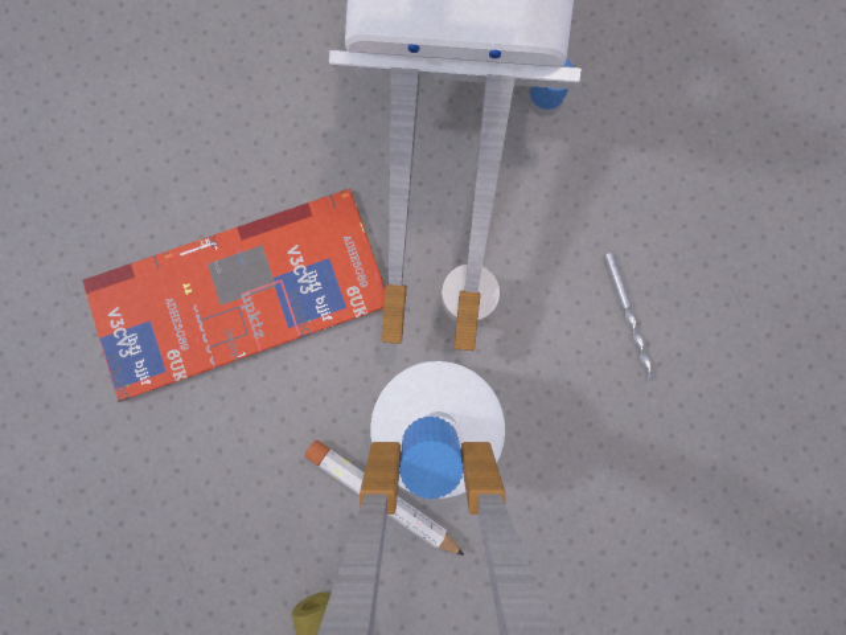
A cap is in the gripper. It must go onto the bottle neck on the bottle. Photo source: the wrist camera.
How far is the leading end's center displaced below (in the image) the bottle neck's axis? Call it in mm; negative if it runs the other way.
0.0
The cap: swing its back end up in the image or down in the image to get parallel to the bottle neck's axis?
up
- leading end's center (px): [430, 442]
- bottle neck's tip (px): [440, 438]
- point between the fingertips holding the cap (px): [430, 451]
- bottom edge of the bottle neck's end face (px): [440, 460]
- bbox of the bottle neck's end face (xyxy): [418, 417, 461, 460]
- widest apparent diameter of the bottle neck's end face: 44 px
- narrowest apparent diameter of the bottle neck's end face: 43 px
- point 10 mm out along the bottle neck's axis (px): [441, 444]
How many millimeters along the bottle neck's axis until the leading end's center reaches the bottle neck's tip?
Unclear when looking along the axis: about 1 to 19 mm. A side view would settle it.
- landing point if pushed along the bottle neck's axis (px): [429, 438]
